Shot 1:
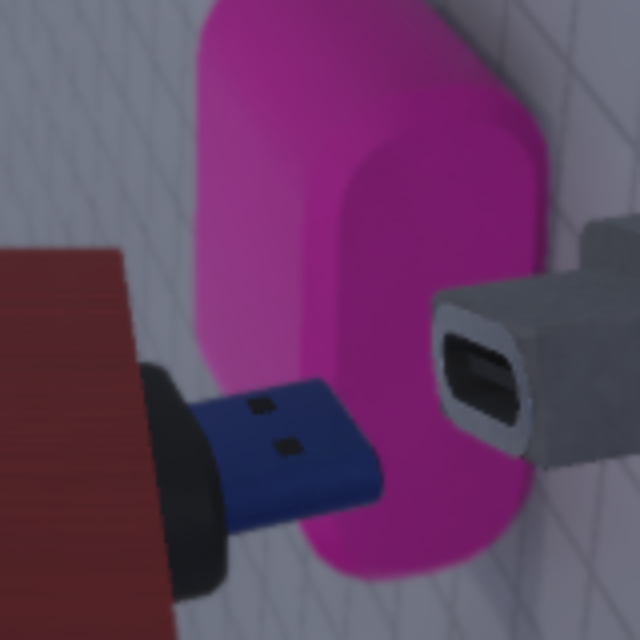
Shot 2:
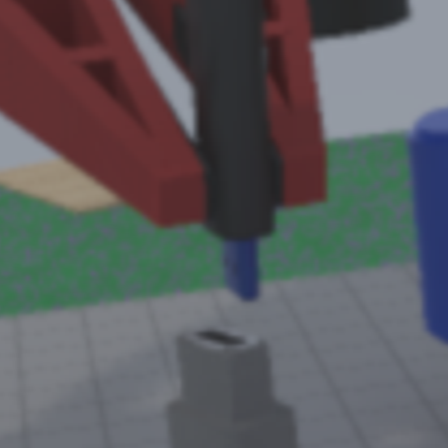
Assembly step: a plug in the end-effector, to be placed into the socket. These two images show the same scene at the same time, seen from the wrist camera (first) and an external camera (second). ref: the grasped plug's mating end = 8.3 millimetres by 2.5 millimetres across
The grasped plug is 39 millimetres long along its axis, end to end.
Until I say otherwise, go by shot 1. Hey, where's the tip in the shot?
(352, 437)
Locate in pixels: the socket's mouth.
(480, 377)
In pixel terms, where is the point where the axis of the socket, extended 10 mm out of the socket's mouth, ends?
(249, 414)
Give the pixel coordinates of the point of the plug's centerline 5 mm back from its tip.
(237, 461)
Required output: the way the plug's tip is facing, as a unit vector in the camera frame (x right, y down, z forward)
[0.95, -0.12, 0.30]
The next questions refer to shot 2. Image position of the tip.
(242, 293)
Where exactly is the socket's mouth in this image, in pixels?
(220, 338)
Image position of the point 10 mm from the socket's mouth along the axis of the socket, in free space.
(210, 250)
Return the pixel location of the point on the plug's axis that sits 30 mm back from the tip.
(225, 17)
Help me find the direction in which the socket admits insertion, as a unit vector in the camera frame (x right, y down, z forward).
[0.09, 0.96, 0.28]
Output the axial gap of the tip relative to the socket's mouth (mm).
5.1 mm
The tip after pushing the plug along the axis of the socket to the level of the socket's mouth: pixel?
(247, 337)
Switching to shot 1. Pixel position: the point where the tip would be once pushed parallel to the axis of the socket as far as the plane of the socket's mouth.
(465, 418)
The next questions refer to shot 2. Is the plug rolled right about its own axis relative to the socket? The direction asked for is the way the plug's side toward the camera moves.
no
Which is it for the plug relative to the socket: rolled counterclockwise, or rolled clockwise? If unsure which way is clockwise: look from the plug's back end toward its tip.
clockwise
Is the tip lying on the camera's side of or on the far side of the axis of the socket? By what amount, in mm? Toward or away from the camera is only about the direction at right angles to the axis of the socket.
camera's side, 0.9 mm
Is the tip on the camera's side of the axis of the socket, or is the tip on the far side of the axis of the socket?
camera's side
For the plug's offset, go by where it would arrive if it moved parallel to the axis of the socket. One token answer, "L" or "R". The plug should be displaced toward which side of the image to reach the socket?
L
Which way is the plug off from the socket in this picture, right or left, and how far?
Right, 2.9 mm
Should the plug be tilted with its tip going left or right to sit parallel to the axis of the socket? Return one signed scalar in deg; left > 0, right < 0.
-3
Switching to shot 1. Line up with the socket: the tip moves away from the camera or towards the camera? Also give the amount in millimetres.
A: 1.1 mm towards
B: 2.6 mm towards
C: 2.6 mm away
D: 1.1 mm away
B
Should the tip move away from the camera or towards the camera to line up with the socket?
towards
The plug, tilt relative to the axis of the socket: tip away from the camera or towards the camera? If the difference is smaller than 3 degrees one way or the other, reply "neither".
neither
